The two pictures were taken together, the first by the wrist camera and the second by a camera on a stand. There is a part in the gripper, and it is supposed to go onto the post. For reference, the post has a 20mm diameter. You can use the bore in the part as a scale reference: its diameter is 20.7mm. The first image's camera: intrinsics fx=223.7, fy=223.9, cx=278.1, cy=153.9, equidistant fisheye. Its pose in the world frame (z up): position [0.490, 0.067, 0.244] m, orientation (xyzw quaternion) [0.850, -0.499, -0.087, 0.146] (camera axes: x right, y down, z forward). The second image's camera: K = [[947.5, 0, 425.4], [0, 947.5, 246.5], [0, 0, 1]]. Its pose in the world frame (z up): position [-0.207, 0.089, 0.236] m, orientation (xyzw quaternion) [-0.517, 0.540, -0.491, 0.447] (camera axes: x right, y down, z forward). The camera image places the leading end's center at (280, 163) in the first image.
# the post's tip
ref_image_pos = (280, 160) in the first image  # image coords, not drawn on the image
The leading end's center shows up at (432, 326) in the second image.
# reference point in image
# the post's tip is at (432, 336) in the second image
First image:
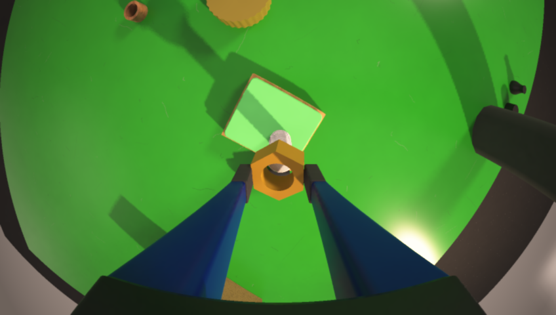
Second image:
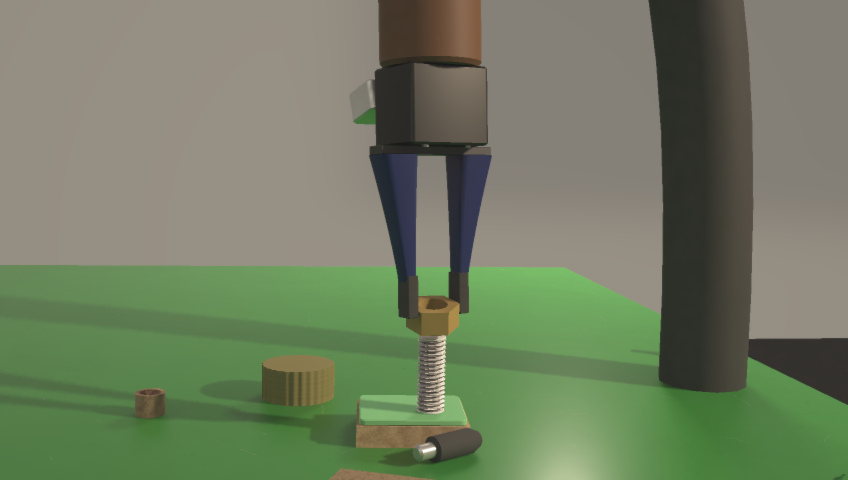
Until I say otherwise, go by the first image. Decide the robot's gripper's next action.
Swing the part's rear end 7° to the right and 9° nearer to the camera, pivoting on its leading end. Then push it straight on.
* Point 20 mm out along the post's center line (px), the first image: (280, 171)
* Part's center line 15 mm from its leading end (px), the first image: (277, 175)
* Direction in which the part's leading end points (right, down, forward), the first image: [0.12, -0.48, 0.87]
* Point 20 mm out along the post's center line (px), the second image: (433, 307)
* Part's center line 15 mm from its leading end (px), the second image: (432, 306)
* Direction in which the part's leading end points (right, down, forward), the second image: [-0.02, 0.95, 0.32]
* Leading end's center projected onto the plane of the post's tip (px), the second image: (432, 336)
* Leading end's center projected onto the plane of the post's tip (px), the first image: (280, 160)
